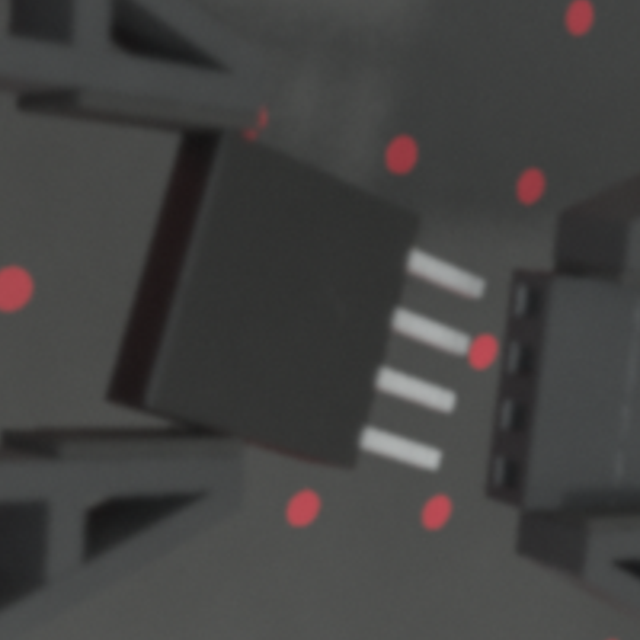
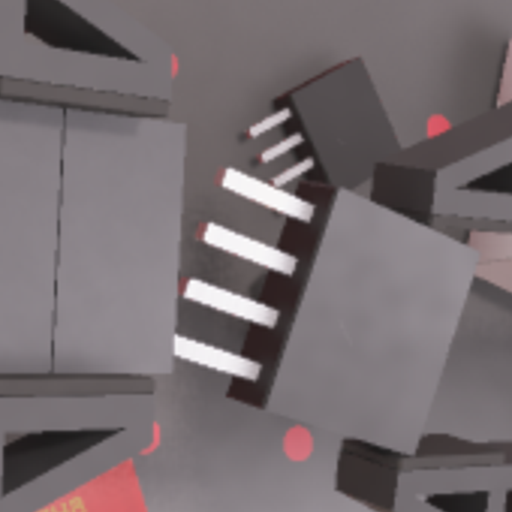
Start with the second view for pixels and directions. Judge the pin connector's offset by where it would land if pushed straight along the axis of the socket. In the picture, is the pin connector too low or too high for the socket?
It's too low in the picture.
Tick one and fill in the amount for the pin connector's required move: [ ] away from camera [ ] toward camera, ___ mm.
Toward camera, 2.6 mm
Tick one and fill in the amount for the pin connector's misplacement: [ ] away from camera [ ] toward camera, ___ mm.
Away from camera, 2.6 mm
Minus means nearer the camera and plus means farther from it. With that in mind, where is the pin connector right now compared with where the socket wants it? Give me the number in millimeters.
+2.6 mm
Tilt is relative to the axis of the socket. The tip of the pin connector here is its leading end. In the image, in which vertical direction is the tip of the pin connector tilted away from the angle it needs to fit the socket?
Up
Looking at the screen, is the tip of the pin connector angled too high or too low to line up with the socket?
Too high
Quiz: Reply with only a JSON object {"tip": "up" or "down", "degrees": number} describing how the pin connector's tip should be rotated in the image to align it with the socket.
{"tip": "down", "degrees": 15}
